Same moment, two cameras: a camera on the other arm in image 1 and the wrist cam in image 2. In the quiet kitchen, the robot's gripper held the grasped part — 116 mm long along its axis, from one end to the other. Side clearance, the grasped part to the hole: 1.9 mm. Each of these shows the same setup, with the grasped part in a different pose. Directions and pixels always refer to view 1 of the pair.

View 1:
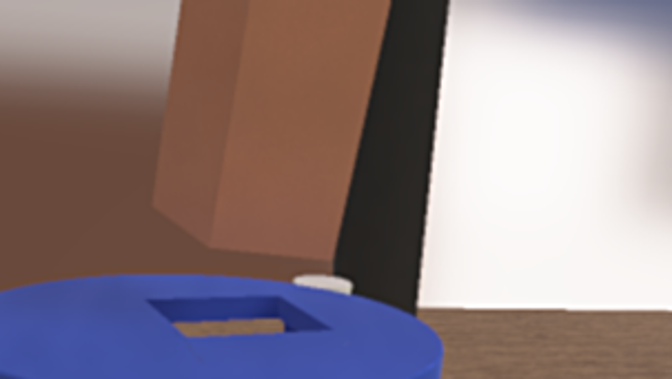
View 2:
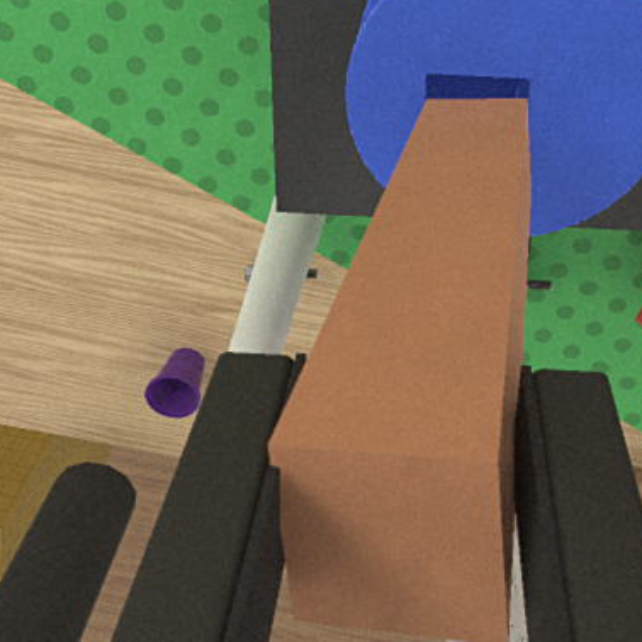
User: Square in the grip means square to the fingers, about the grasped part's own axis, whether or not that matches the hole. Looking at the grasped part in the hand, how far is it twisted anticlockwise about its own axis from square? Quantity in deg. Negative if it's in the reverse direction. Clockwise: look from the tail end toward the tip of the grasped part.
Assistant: 7
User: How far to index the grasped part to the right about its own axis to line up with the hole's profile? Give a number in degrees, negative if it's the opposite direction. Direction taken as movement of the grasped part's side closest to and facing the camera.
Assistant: -7
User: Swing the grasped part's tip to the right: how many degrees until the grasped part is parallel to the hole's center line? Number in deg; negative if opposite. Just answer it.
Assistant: 10
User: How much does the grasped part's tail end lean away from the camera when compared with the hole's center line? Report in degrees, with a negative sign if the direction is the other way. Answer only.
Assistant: -3
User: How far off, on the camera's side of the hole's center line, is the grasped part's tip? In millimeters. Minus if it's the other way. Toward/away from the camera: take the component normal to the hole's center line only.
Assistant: 2.2
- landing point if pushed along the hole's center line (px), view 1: (240, 317)
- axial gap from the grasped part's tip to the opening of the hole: 16.7 mm

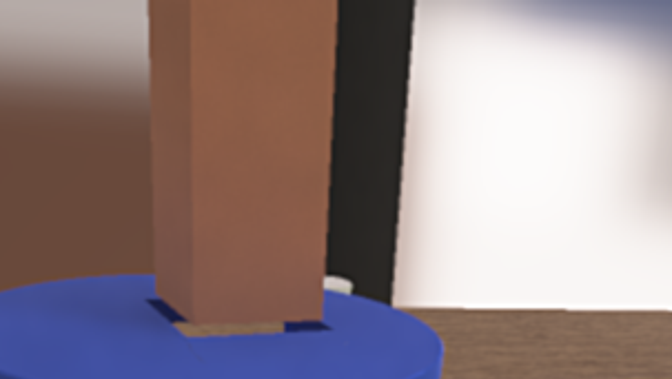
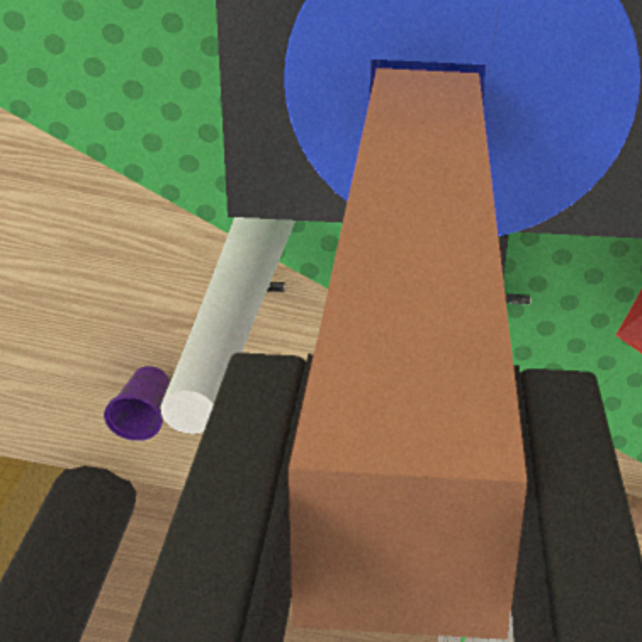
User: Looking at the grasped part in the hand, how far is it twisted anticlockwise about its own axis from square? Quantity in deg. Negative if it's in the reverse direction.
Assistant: 0
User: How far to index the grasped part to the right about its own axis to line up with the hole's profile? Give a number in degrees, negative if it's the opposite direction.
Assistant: 0
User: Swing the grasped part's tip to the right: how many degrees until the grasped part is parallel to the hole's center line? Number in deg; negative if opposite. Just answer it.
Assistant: 0
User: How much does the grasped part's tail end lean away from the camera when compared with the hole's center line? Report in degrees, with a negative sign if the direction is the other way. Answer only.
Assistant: 0
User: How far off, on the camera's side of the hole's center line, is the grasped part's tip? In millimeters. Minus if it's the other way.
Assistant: 0.0
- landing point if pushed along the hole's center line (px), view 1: (237, 314)
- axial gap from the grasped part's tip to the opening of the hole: 1.7 mm

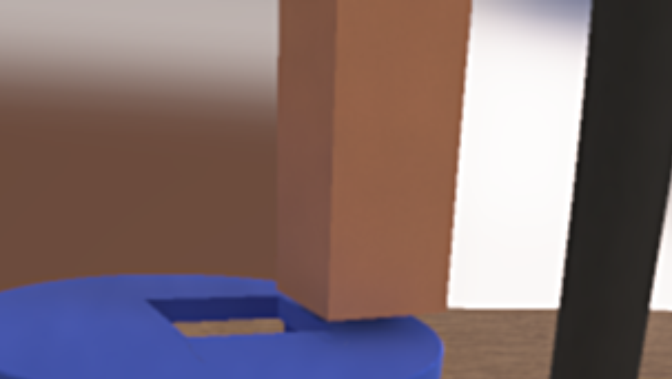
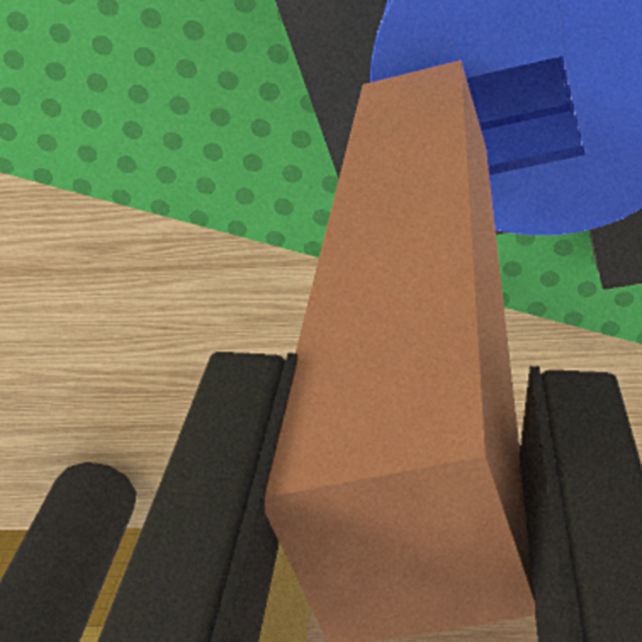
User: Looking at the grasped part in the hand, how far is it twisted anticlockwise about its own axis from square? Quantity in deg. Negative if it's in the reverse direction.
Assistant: 18
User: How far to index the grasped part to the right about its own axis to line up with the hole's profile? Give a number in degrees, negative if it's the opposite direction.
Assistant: 0
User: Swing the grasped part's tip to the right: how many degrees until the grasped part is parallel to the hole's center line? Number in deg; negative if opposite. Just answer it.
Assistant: -1
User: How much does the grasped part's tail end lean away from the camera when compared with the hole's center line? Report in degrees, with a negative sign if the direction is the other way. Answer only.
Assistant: 0
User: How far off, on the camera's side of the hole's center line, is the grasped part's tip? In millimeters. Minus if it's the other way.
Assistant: -1.4
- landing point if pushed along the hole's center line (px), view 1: (358, 320)
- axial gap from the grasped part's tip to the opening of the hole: 4.1 mm

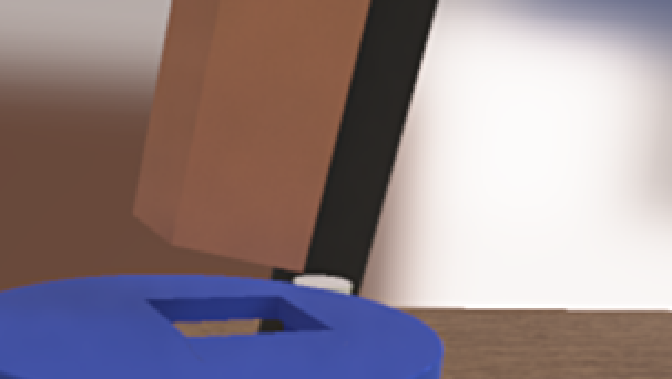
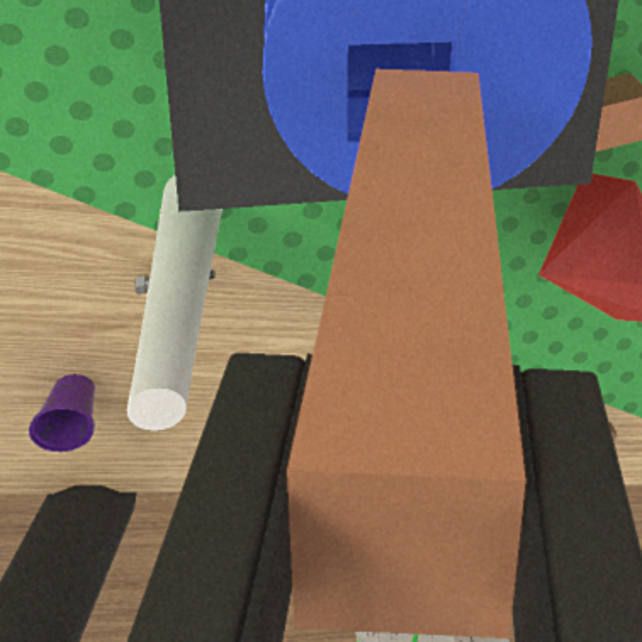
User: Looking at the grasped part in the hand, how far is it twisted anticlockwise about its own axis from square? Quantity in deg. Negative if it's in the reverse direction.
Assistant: 1
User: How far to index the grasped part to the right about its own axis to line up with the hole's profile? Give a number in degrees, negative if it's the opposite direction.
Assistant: -1
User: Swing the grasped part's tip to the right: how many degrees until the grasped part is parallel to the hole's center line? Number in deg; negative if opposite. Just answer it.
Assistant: 12
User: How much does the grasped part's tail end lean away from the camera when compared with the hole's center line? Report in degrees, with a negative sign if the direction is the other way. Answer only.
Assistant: 2
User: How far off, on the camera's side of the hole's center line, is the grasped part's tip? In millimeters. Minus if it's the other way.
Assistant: 1.2
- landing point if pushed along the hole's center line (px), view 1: (216, 315)
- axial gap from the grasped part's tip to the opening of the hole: 14.4 mm

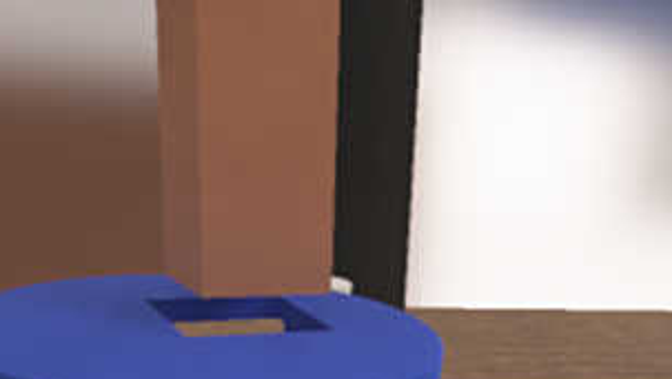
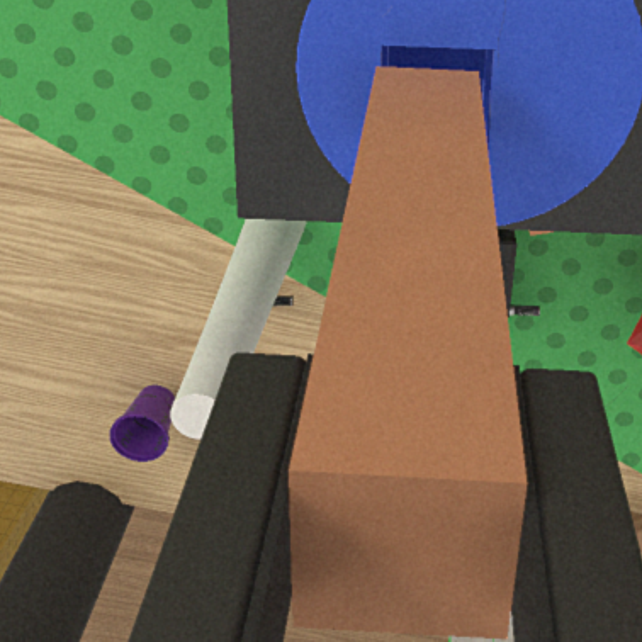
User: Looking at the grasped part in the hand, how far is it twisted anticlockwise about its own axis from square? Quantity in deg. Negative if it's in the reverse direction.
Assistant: 0
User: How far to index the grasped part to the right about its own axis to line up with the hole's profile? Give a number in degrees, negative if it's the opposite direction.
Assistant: 1
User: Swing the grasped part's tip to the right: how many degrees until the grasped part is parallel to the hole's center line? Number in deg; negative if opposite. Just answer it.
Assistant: -1
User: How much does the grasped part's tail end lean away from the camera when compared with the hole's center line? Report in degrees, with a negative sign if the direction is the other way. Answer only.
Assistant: 3
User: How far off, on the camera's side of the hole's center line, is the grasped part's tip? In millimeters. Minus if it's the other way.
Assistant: -2.8
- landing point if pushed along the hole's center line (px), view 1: (246, 311)
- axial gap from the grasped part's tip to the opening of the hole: 5.7 mm

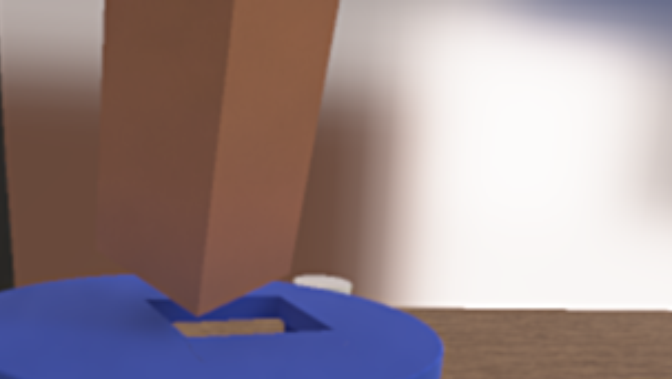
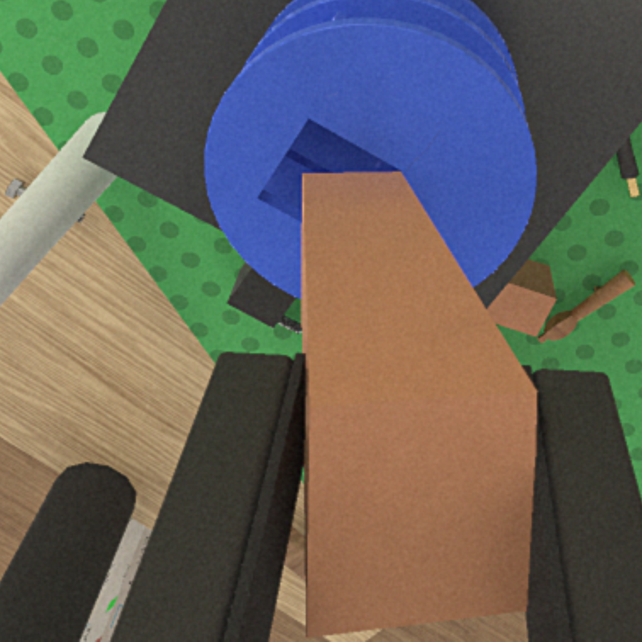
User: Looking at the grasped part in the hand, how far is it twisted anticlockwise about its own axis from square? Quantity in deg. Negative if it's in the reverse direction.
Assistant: 2
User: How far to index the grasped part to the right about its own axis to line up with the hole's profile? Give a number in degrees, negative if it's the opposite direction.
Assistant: -30
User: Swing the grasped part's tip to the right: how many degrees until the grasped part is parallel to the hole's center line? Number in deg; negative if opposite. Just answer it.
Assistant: 6
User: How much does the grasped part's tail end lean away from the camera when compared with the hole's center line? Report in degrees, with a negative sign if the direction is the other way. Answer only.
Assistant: -20
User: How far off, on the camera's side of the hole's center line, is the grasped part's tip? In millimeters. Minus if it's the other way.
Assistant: 2.9
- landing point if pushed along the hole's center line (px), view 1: (195, 316)
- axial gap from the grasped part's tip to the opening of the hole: 10.8 mm
